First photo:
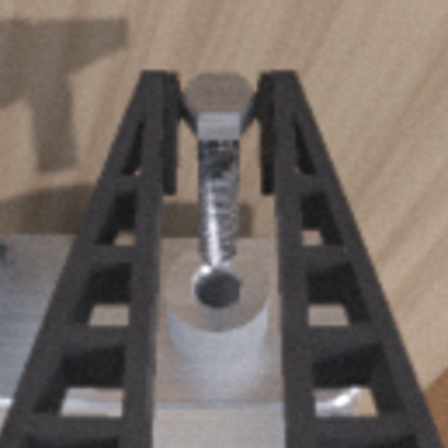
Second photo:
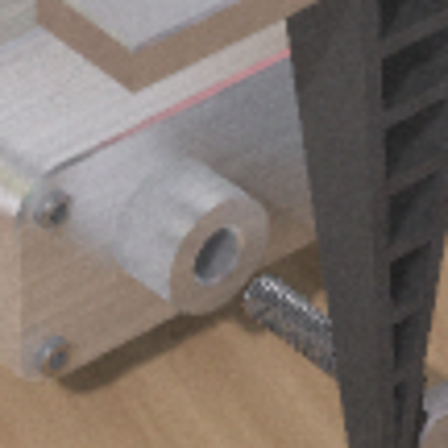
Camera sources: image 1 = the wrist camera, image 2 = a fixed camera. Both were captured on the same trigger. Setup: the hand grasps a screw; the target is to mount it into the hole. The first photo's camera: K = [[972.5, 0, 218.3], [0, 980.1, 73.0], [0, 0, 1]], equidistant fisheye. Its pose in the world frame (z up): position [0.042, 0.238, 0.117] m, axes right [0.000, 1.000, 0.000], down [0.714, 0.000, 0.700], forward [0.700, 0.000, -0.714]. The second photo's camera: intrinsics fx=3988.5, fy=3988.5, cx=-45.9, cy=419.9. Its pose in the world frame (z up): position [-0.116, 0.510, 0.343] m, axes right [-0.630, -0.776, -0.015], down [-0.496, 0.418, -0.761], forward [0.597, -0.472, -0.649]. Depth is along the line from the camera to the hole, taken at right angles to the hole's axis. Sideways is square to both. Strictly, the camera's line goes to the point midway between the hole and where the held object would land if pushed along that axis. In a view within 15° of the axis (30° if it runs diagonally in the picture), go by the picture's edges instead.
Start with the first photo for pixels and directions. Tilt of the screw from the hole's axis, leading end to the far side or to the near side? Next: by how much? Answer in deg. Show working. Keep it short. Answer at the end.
If it were straight, the screw would be seen about 35° from end-on
It's seen about 38° from end-on
Its tail end leans 38 - 35 = 3° to the far side, so its leading end points to the near side
Final answer: 3 degrees to the near side
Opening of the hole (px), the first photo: (217, 286)
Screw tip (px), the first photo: (217, 252)
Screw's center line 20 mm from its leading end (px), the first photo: (218, 164)
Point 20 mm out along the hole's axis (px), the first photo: (216, 210)
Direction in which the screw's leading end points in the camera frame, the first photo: [-0.01, 0.74, 0.67]
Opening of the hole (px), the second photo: (218, 256)
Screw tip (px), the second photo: (259, 293)
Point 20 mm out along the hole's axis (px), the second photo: (327, 332)
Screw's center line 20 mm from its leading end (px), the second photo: (369, 377)
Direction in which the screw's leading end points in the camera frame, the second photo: [-0.63, -0.53, 0.57]
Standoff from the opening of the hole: 7.8 mm
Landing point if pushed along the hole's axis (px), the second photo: (218, 263)
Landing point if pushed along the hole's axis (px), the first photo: (217, 280)
